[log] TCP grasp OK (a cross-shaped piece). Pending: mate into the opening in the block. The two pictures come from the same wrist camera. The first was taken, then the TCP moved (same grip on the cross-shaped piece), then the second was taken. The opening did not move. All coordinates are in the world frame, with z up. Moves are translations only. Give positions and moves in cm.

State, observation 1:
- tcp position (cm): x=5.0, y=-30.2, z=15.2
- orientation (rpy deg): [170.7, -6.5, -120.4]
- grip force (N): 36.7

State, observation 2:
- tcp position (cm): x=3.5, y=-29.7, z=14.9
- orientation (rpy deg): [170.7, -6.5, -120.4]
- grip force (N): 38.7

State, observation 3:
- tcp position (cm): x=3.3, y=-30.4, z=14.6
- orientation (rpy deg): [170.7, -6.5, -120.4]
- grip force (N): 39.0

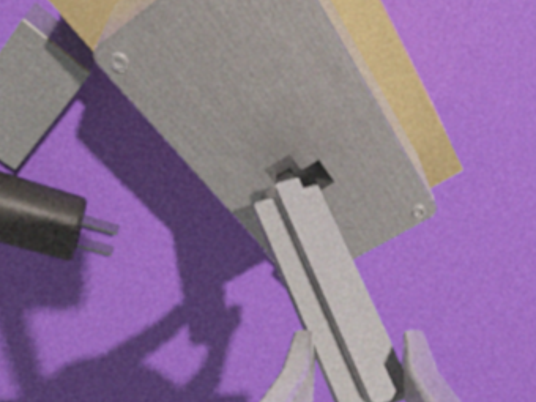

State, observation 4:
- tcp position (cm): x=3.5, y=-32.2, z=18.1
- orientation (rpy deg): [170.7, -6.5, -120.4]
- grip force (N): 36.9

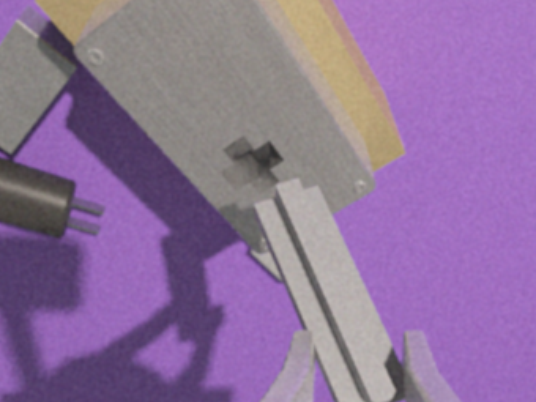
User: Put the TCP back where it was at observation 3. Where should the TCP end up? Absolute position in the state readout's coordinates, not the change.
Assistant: x=3.3, y=-30.4, z=14.6

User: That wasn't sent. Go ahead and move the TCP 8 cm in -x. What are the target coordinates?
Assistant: x=-4.5, y=-32.2, z=18.1
